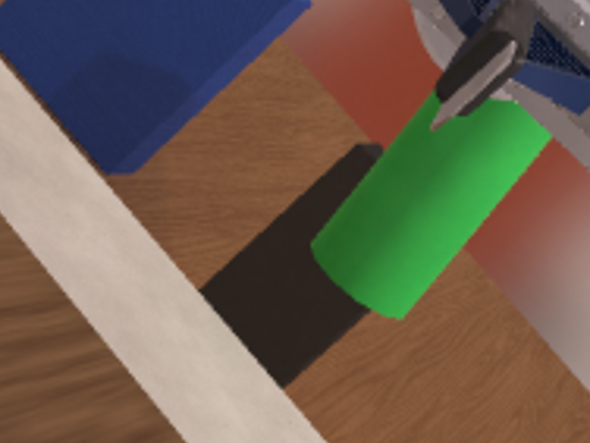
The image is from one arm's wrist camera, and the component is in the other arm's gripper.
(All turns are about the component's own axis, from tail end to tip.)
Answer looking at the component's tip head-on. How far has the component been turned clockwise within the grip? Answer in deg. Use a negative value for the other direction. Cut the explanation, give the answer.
+4

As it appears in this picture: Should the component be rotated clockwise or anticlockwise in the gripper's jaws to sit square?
anticlockwise

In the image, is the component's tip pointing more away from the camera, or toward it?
toward

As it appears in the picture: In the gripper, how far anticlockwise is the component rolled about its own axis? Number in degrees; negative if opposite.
-4

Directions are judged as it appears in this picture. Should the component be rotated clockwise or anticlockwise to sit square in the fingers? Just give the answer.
anticlockwise
